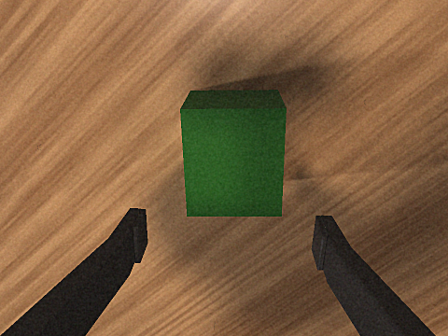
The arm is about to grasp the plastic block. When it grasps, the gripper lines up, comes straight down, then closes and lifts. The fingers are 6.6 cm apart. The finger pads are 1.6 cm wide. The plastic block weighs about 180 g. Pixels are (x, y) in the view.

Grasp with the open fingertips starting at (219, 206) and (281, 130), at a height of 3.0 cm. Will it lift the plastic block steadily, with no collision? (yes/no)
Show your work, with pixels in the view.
Way in: a finger hits the plastic block at (285, 140).
Answer: no
